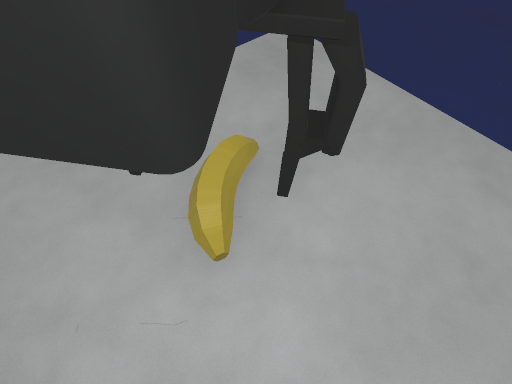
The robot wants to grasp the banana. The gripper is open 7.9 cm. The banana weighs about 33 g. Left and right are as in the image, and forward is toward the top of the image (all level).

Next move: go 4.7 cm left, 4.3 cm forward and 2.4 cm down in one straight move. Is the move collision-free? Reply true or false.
false
